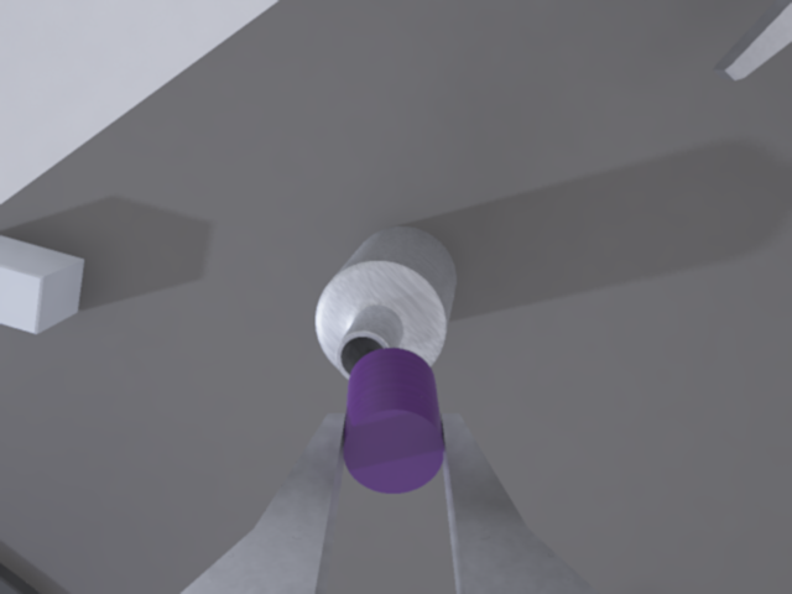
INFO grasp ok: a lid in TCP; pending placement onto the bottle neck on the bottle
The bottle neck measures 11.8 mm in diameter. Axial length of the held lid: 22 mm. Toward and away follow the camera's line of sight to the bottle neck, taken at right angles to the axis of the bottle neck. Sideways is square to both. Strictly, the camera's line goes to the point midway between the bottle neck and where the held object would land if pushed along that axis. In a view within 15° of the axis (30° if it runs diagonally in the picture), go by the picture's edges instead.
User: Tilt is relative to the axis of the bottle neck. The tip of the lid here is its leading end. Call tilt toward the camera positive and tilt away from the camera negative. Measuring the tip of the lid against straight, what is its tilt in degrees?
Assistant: +4.4°
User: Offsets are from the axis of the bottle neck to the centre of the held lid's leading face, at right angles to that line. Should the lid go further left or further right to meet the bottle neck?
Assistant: left
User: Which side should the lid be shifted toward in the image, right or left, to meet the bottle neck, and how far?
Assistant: Left, 7.3 mm
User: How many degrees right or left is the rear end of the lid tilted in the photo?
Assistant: 11.0° right.
